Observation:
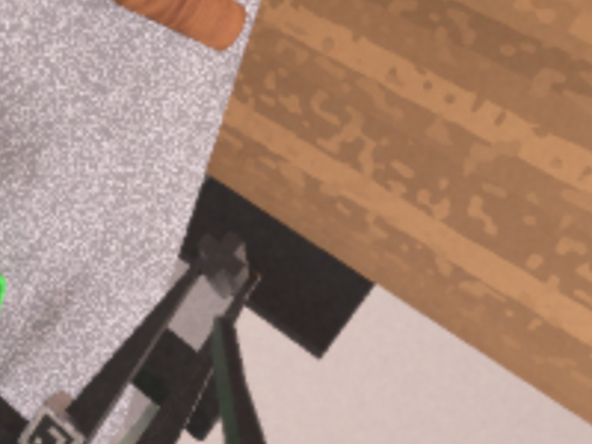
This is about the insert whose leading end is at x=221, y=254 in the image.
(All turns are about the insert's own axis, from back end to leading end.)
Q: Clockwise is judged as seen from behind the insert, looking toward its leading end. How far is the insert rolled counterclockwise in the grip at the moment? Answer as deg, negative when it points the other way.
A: 4.1
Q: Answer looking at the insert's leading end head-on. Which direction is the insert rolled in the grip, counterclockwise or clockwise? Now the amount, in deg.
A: 4.1° clockwise
